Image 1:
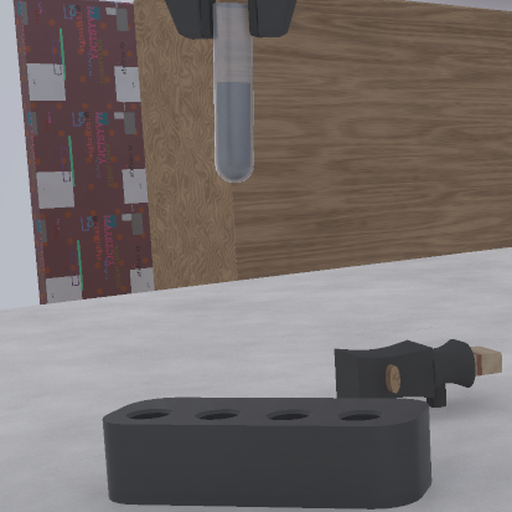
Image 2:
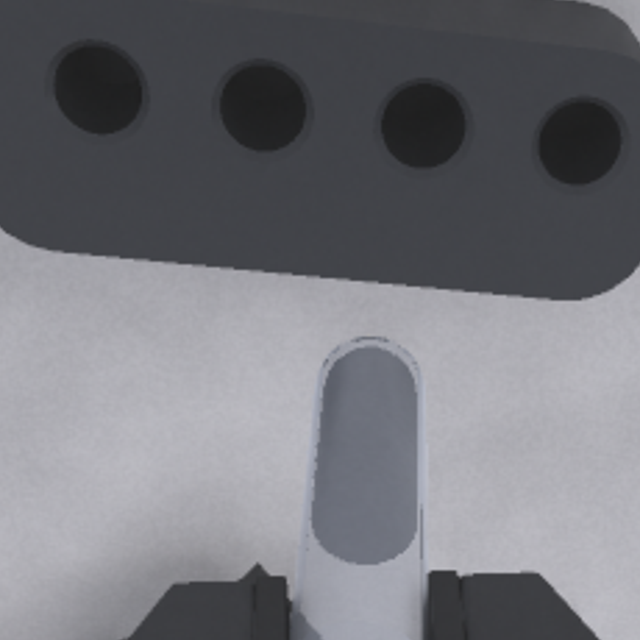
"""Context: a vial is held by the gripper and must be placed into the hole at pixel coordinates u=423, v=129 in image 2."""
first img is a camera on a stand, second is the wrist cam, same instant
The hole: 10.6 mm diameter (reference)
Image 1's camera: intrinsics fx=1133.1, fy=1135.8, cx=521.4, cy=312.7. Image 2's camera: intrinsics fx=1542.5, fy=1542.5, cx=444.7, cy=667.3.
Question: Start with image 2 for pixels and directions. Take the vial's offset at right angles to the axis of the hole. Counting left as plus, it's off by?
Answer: 8.2 mm

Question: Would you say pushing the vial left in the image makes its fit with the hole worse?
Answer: Yes

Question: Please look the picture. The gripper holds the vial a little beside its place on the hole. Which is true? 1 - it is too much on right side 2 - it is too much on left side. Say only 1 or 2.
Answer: 2

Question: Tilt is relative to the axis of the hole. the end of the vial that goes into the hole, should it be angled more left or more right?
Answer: left
